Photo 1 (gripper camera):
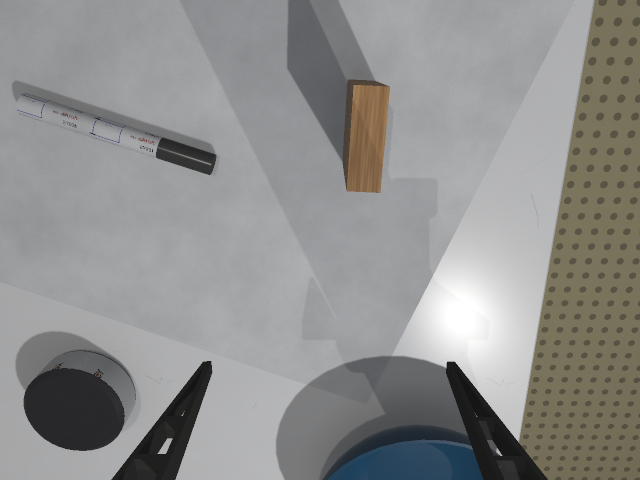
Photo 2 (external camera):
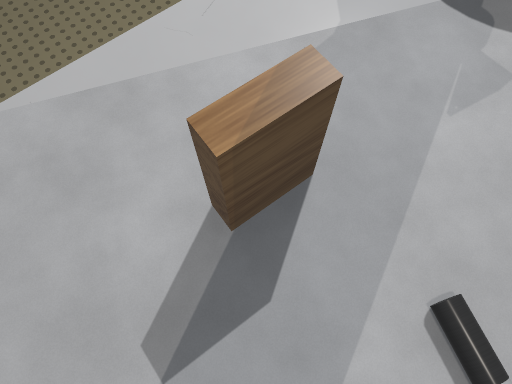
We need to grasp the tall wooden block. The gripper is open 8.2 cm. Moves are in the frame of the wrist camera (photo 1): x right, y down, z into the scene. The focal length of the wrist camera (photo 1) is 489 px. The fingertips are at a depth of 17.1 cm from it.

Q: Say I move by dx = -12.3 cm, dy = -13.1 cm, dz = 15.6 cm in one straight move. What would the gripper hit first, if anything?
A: Nothing

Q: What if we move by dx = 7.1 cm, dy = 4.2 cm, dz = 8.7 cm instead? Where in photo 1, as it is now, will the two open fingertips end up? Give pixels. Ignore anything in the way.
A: [381, 403] and [538, 403]

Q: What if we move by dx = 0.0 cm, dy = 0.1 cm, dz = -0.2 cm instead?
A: [210, 370] and [448, 371]

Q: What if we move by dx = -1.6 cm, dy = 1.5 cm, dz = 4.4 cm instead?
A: [197, 375] and [384, 375]

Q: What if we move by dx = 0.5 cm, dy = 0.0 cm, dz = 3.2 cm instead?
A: [240, 346] and [437, 347]
